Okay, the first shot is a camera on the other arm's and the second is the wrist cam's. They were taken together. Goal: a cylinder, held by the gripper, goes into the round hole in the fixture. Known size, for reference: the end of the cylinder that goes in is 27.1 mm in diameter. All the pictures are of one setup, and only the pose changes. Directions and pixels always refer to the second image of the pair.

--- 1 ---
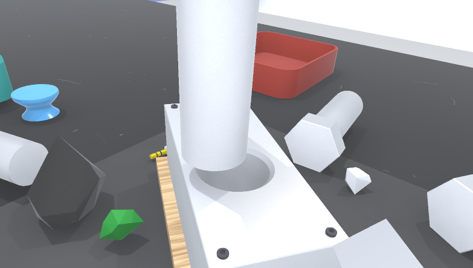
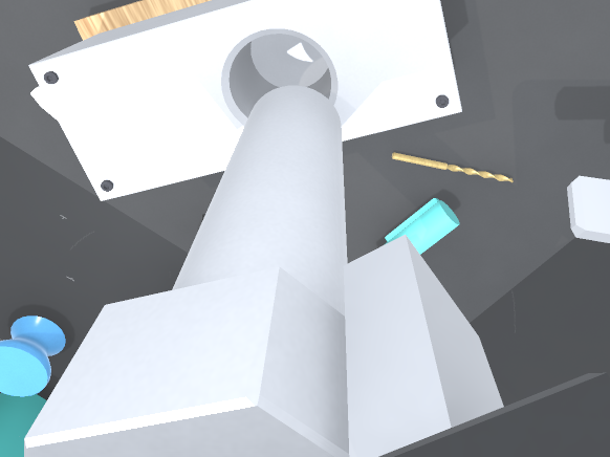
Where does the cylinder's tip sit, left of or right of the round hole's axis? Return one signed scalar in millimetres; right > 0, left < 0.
+7.6

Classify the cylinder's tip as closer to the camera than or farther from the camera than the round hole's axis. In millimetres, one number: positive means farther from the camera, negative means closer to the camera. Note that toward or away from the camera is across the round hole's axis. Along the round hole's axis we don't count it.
+7.8

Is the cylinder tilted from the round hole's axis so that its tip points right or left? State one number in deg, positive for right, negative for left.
0

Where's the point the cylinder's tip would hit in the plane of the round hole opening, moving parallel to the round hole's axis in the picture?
(297, 114)

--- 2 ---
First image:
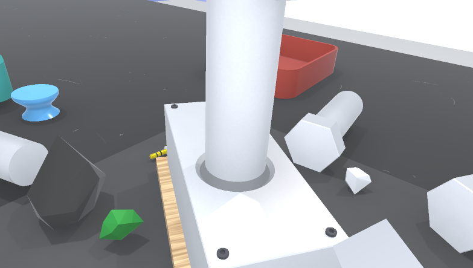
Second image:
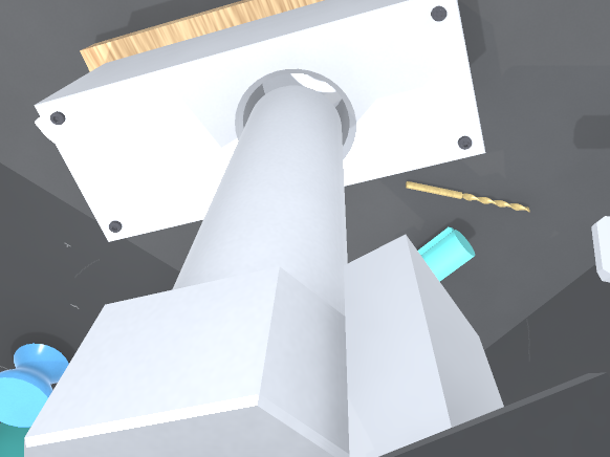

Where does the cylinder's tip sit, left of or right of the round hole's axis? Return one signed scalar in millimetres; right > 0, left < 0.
0.0

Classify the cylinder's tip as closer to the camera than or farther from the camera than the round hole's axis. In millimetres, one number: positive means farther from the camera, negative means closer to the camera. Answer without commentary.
0.0

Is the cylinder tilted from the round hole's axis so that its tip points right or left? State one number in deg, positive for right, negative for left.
0

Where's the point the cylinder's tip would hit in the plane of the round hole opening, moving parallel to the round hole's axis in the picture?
(295, 126)
